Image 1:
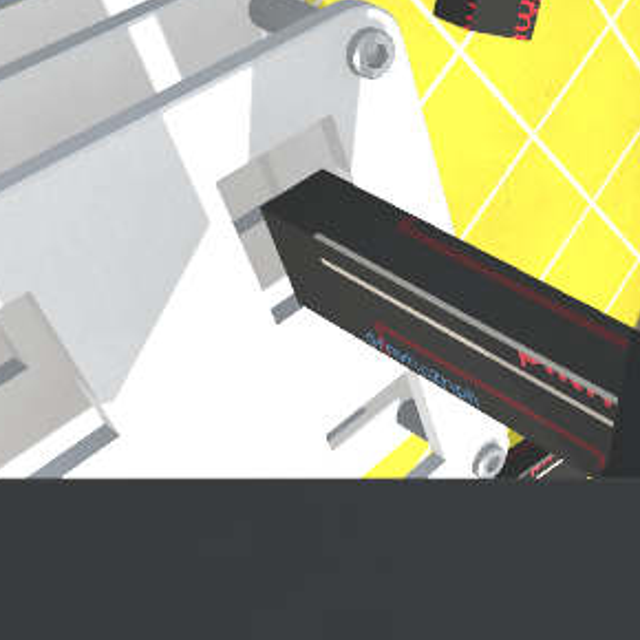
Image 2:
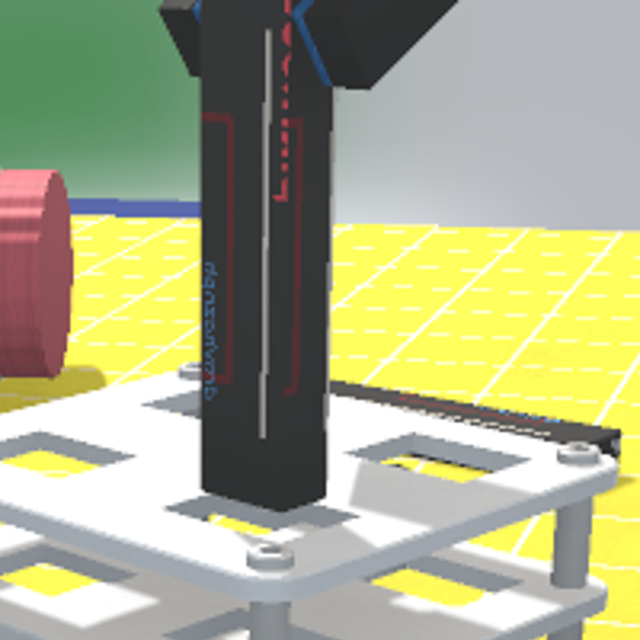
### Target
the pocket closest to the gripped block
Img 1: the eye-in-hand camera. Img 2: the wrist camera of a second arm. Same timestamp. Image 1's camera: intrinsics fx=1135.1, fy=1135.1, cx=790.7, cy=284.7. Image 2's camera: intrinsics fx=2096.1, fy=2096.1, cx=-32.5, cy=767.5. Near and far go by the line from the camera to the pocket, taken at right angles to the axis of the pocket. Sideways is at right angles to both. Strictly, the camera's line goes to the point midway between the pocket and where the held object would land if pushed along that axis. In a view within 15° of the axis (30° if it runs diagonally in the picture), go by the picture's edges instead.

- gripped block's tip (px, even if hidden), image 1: (307, 235)
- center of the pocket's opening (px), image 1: (303, 221)
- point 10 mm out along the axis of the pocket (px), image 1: (361, 253)
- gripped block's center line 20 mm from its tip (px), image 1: (428, 302)
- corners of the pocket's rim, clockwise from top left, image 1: (214, 182), (331, 113), (378, 254), (277, 325)
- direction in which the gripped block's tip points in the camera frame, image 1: [-0.83, -0.38, 0.41]
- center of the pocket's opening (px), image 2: (259, 512)
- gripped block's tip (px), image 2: (262, 496)
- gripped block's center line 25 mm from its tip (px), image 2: (265, 304)
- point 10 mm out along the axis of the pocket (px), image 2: (260, 437)
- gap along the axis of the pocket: 2 mm
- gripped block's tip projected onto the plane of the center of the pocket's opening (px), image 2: (262, 509)
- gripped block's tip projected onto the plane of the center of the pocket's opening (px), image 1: (297, 229)

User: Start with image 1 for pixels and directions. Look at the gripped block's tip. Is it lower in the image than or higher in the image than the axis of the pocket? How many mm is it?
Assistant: lower, 1 mm

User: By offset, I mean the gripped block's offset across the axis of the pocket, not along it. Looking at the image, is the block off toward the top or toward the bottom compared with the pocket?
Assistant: It's off toward the bottom of the image.

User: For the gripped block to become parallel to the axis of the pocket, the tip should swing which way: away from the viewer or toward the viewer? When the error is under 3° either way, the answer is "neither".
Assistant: neither
